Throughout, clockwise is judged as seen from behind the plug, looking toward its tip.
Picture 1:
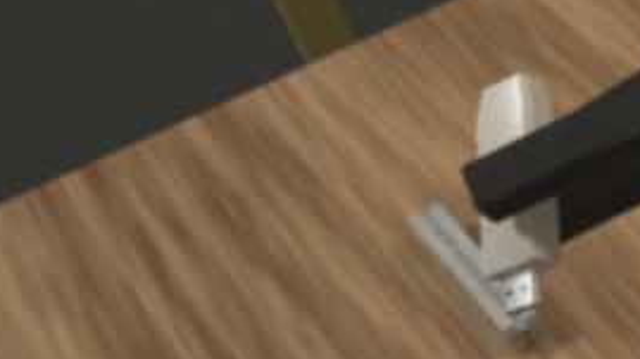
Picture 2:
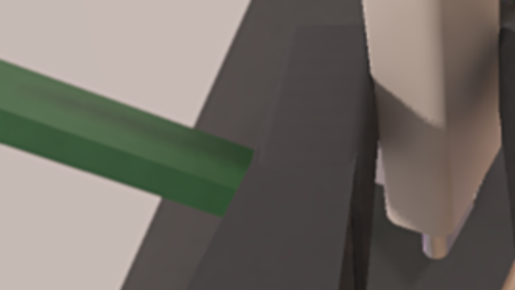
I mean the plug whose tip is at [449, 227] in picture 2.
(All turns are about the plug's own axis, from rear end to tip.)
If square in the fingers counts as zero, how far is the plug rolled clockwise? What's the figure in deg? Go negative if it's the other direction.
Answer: 25.4
